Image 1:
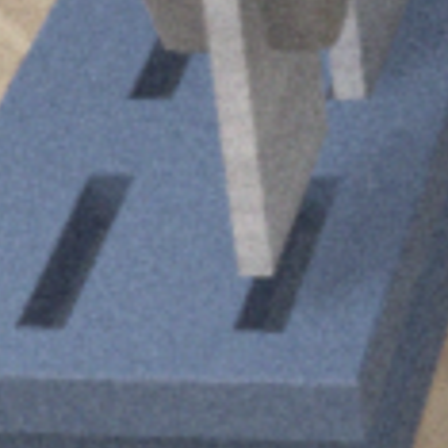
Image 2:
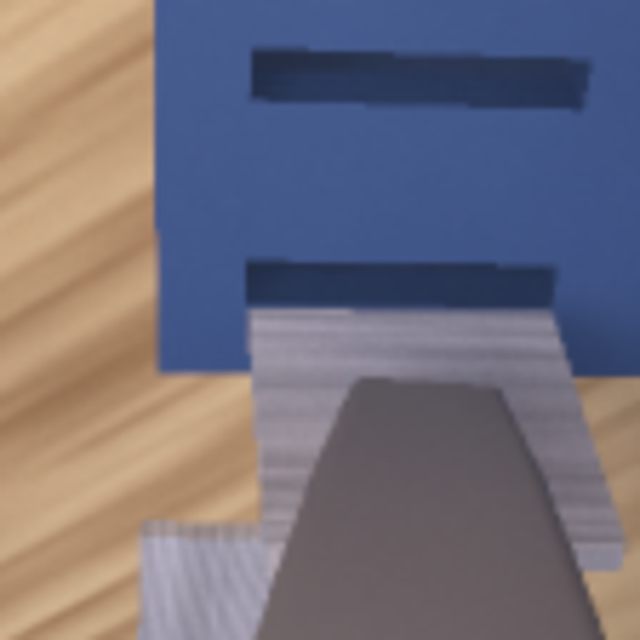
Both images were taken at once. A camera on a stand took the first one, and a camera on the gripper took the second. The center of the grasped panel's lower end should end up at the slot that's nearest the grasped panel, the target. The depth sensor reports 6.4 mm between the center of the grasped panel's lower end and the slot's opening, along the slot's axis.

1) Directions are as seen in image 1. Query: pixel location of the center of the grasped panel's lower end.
(285, 201)
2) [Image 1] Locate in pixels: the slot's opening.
(289, 250)
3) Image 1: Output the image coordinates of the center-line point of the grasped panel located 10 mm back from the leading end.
(275, 117)
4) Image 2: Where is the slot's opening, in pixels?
(402, 285)
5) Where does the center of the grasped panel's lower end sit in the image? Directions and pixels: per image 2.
(400, 323)
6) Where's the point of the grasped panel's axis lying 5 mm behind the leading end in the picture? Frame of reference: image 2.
(406, 351)
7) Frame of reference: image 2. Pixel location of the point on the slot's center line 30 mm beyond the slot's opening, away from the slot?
(438, 464)
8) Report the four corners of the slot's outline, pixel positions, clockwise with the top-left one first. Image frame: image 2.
(245, 260), (558, 265), (551, 308), (244, 305)
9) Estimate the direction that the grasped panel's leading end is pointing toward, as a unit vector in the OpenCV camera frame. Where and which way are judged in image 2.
[-0.12, -0.62, 0.77]
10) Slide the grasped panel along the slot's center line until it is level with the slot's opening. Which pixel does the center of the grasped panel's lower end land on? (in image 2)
(394, 288)
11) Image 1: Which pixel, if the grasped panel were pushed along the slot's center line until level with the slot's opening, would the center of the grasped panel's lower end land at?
(292, 254)
